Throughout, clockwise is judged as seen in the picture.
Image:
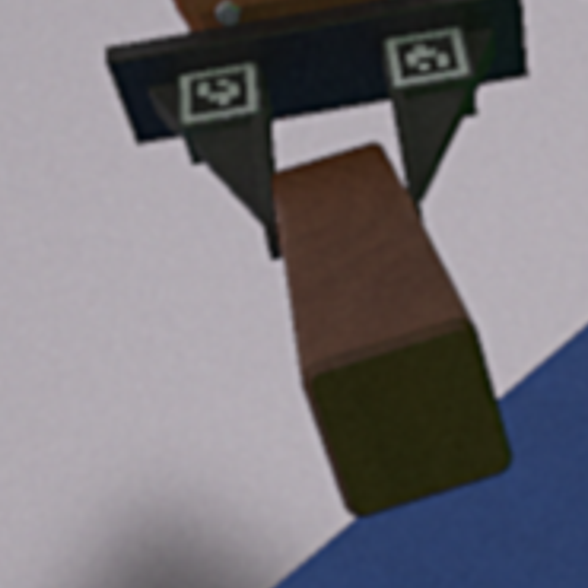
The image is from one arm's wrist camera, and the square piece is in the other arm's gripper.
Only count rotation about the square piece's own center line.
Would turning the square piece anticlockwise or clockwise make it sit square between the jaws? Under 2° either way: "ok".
clockwise
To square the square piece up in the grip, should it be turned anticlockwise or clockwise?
clockwise
